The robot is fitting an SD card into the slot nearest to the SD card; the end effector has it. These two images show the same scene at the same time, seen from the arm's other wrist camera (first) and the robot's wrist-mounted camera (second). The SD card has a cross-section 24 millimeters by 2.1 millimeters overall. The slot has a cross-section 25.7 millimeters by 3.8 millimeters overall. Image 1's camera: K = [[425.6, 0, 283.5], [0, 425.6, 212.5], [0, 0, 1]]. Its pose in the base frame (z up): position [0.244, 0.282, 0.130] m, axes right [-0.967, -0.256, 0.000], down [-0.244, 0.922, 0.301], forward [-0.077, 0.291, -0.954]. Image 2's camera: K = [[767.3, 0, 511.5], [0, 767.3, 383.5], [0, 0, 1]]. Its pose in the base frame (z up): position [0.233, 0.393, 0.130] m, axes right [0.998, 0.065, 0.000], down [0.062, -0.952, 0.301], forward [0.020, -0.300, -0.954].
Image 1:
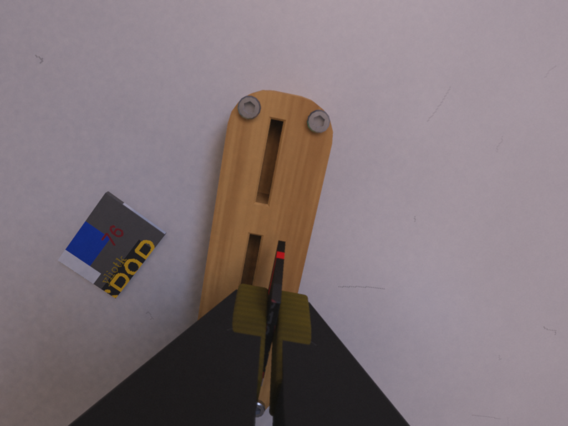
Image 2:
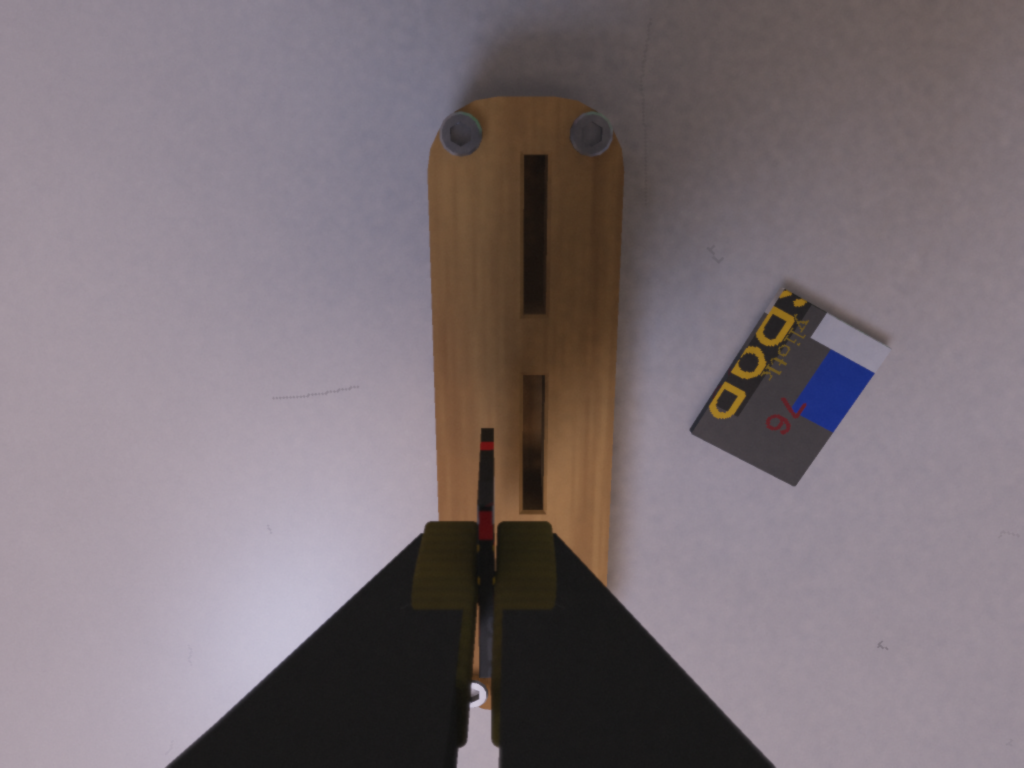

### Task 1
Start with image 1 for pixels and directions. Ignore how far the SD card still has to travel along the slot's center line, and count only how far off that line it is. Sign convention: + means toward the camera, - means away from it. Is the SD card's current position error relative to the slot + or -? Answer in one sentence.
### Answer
The error is +.
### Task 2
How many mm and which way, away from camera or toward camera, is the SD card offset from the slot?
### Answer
4.5 mm toward the camera.
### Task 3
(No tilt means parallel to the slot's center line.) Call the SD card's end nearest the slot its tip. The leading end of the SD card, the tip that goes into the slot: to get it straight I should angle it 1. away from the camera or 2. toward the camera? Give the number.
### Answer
1
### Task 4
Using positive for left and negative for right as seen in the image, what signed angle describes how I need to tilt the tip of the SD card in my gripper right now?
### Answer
2°
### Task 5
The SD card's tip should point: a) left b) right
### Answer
a
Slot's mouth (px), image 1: (248, 272)
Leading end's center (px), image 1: (274, 276)
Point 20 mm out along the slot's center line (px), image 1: (243, 303)
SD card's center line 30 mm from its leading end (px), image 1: (267, 340)
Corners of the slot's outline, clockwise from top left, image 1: (249, 234), (261, 236), (247, 307), (236, 305)
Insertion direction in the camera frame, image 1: [0.00, -0.30, 0.95]
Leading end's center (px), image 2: (488, 497)
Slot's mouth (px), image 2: (533, 445)
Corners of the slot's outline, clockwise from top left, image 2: (523, 375), (545, 375), (543, 511), (522, 511)
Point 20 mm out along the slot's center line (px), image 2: (537, 495)
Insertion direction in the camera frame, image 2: [0.00, -0.30, 0.95]
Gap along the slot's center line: 10.2 mm
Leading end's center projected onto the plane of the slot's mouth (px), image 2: (489, 471)
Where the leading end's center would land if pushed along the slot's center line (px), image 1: (275, 262)
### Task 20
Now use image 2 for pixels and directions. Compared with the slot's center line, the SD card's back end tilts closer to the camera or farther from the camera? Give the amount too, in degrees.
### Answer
Closer, 4°
